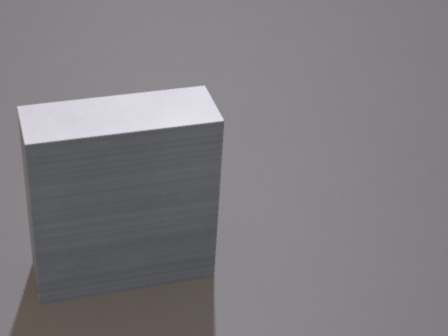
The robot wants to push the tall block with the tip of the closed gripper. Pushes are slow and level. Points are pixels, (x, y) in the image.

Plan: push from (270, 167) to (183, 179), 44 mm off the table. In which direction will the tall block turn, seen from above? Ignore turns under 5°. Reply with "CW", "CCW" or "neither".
CW
